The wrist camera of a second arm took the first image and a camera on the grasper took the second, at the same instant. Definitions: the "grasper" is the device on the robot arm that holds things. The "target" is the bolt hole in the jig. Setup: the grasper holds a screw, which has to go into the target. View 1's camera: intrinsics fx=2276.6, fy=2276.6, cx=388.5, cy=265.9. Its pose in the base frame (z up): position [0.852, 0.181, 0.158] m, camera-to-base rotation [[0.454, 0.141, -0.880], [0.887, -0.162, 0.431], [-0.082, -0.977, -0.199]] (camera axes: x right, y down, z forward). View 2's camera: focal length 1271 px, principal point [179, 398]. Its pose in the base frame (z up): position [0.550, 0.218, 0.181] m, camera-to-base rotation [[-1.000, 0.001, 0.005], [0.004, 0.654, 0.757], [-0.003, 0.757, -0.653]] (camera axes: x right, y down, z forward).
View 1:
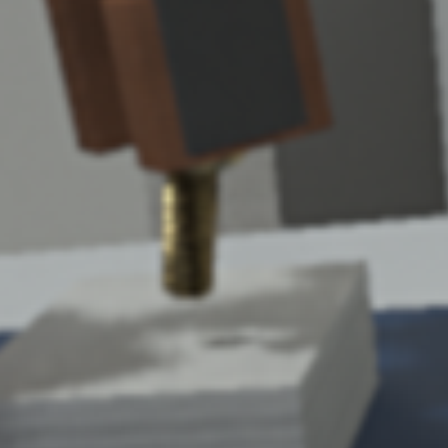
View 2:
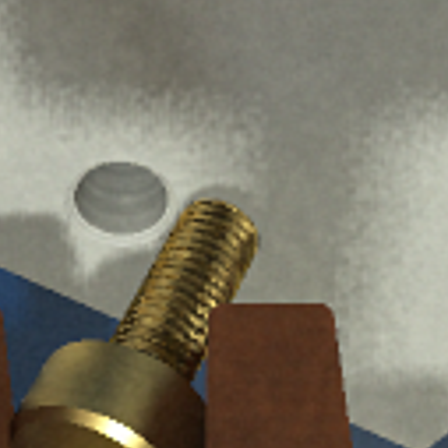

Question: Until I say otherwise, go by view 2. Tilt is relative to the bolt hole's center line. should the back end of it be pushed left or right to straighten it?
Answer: right
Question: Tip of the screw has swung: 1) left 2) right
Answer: 2
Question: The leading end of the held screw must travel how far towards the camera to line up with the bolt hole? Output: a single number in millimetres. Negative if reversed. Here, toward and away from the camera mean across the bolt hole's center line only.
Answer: -3
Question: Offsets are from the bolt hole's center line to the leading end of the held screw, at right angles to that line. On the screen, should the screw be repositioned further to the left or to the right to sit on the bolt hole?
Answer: It should be repositioned further to the left.
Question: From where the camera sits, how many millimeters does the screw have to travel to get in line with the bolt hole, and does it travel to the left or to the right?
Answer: 9 mm, to the left
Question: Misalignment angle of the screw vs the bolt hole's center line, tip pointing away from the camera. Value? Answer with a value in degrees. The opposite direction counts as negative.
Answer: -1
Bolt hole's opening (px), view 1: [232, 338]
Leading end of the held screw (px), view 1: [187, 288]
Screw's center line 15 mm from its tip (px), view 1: [191, 197]
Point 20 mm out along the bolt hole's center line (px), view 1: [218, 200]
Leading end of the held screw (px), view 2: [220, 230]
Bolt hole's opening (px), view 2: [121, 205]
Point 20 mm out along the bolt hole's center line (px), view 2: [113, 356]
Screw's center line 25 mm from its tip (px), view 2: [117, 425]
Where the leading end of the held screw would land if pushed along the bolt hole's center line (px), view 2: [219, 186]
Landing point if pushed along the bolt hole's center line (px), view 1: [191, 329]
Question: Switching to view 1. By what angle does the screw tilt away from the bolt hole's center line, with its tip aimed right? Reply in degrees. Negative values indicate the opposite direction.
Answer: -7
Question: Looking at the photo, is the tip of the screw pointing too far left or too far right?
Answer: It's pointing too far left.
